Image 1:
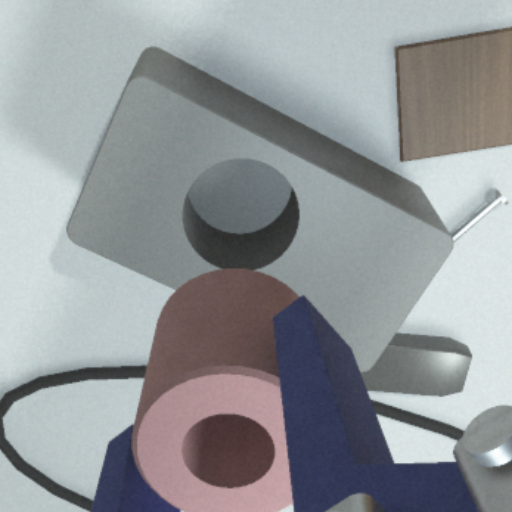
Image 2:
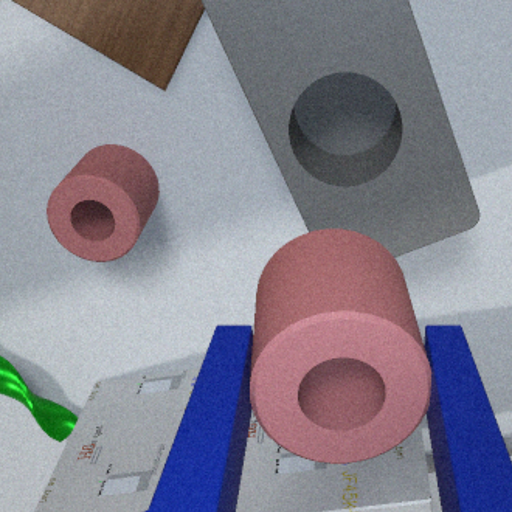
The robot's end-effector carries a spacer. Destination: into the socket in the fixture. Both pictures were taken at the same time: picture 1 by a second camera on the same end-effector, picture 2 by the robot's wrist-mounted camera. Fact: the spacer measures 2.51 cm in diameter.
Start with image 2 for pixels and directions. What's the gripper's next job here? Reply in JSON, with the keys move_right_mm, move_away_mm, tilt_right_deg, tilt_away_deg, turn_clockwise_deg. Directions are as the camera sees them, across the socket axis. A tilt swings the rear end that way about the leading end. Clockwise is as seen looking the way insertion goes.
{"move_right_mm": 2.8, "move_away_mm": -6.4, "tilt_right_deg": -3, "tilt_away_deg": 0, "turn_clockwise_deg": 0}
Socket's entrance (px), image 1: (240, 217)
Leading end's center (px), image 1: (235, 342)
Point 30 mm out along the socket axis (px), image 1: (243, 266)
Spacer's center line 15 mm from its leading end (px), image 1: (231, 395)
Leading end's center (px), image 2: (331, 299)
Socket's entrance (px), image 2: (345, 131)
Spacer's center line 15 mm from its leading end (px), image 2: (336, 345)
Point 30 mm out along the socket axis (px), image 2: (346, 171)
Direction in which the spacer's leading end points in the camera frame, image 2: [-0.06, -0.53, 0.84]
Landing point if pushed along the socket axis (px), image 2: (334, 157)
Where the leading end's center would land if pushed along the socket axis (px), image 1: (232, 189)
